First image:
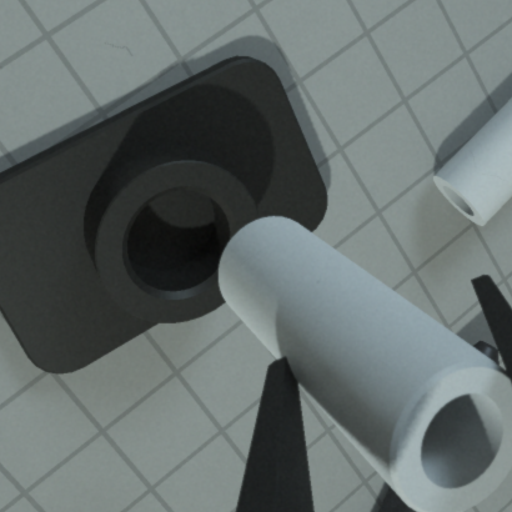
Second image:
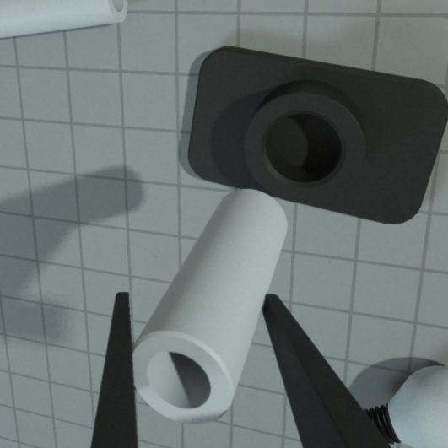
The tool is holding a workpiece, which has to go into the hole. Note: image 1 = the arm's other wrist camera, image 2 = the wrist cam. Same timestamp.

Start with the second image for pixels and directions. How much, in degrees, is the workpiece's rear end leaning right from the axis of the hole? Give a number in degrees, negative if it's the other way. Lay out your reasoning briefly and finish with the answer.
Leading end at [250, 222]
50 mm back along its center line: [197, 337]
If it were straight, that would be at [209, 339]
The difference has a component of 11.3 px left
At about 5.26 px/mm, that's 11.3 / 5.26 = 2.1 mm
Its rear end leans asin(2.1 / 50) = 2° that way, so its leading end points right
=> -2
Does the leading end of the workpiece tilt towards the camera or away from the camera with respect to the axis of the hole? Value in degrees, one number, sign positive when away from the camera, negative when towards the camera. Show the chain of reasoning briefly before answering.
If it were straight, the workpiece would be seen about 29° from end-on
It's seen about 30° from end-on
Its rear end leans 30 - 29 = 1° away from the camera, so its leading end points towards the camera
=> -1
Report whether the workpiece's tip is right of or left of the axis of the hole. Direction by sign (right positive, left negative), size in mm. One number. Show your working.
Leading end at [250, 222], hole at [302, 150]
Gap along the axis ≈ 44.1 mm
Pushed straight in, it lands at [271, 163]
Its miss has a component of 26.1 px left
Scale that way ≈ 3.07 px/mm
Offset = 26.1 / 3.07 = 8.5 mm
=> -8.5
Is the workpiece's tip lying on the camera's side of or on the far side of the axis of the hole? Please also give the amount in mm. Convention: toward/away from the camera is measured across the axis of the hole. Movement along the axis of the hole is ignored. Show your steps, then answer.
The second image: leading end at [250, 222], hole at [302, 150]
The first image: leading end at [268, 267], hole at [181, 243]
Let g be the gap along the axis, d the offset away from the second image's camera, and s the offset to the right in the second image
s ≈ -8.5 mm
In the second image it looks 22.2 mm out along the axis: 0.35 g + 0.94 d + 0.06 s = 22.2
In the first image it looks 13.4 mm out along the axis: 0.42 g - 0.88 d - 0.2 s = 13.4
Solving: g = 44.1 mm, d = 7.7 mm
=> far side, 7.7 mm
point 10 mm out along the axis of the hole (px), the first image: [192, 258]
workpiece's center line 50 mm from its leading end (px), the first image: [410, 394]
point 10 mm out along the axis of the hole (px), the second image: [300, 160]
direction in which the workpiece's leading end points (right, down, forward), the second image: [0.36, -0.30, 0.88]
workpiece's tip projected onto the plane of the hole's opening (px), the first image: [203, 198]
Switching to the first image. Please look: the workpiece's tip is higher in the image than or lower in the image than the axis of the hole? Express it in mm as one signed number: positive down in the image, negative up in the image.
-10.1
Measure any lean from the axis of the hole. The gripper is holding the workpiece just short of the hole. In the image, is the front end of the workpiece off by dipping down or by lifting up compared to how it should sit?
down
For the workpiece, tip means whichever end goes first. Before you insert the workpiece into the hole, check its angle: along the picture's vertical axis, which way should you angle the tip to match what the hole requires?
Up
